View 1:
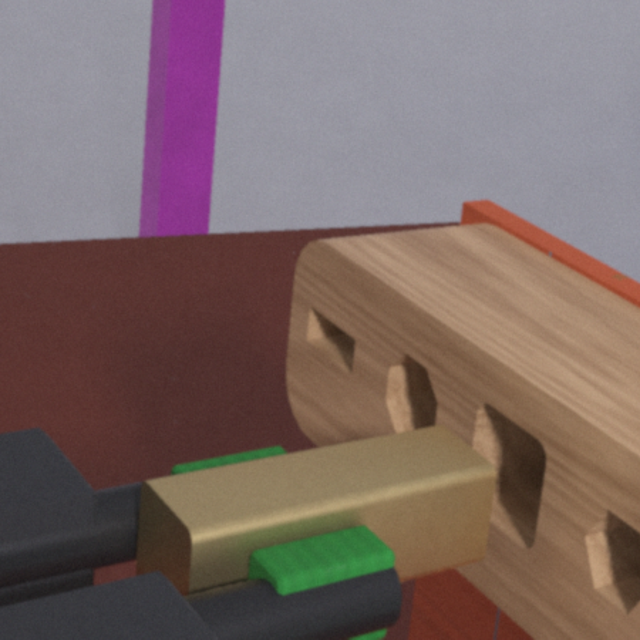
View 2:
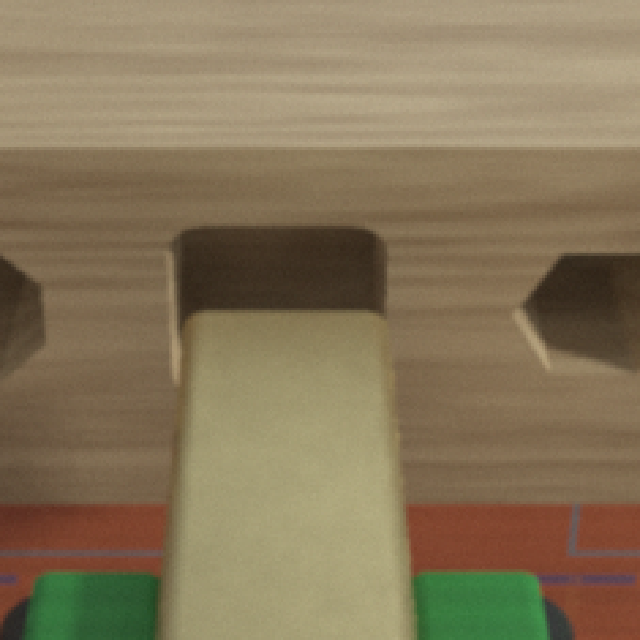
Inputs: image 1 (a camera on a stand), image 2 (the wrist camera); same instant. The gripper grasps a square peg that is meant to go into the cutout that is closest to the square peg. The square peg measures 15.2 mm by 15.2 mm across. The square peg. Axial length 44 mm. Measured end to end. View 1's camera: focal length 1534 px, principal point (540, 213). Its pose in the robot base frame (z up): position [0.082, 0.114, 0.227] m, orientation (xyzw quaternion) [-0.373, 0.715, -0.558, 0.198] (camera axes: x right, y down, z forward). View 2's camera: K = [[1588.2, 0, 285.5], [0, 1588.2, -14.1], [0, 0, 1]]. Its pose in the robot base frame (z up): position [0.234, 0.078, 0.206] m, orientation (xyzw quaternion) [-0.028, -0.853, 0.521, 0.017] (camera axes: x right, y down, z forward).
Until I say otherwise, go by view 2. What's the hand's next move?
Shift the square peg 0.7 mm toward the viewer. Then push it straight in.
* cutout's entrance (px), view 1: (505, 475)
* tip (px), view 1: (460, 492)
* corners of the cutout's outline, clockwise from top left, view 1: (479, 396), (548, 447), (532, 556), (465, 500)
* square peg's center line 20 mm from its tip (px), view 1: (335, 520)
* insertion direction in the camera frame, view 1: [0.80, -0.08, 0.60]
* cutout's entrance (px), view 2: (277, 315)
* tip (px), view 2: (285, 392)
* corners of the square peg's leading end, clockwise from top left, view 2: (182, 312), (389, 312), (383, 468), (187, 468)
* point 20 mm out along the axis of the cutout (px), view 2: (276, 501)
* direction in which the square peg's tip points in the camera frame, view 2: [0.00, -0.45, 0.89]
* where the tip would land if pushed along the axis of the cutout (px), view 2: (285, 322)
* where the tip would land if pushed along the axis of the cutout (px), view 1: (507, 481)
